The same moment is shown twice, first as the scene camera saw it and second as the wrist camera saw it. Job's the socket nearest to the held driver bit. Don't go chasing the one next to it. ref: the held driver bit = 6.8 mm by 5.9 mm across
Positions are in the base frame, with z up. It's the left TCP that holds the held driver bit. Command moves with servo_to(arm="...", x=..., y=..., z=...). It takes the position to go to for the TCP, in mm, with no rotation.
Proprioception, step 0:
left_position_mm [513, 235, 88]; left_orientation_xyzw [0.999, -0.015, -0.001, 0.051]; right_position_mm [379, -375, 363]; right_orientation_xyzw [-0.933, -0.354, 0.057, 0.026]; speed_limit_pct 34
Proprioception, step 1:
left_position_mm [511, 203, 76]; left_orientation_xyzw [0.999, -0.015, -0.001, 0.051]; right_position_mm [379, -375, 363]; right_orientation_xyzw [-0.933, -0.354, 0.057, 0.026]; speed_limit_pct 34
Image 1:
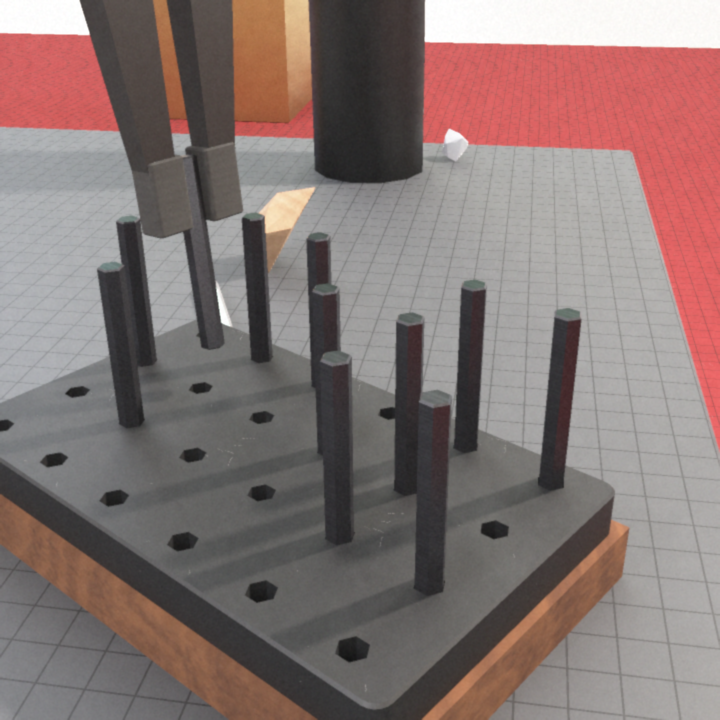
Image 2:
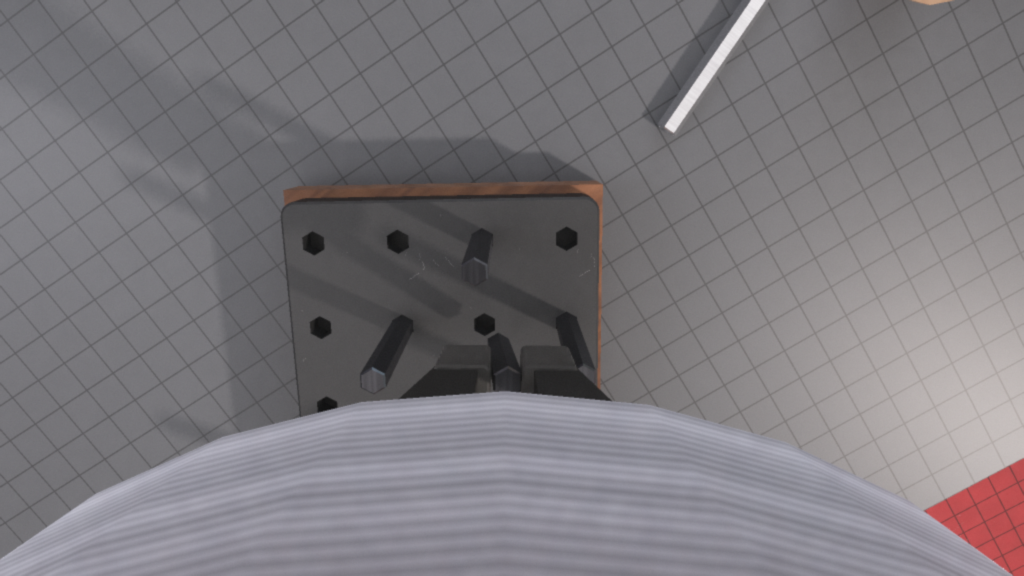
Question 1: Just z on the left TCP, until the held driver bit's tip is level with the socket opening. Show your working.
Now at [511, 203, 76]
Move by [0, 0, -13]
x: 511 + 0 = 511
y: 203 + 0 = 203
z: 76 - 13 = 63
=> servo_to(arm="left", x=511, y=203, z=63)
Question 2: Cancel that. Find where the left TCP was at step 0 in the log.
[513, 235, 88]
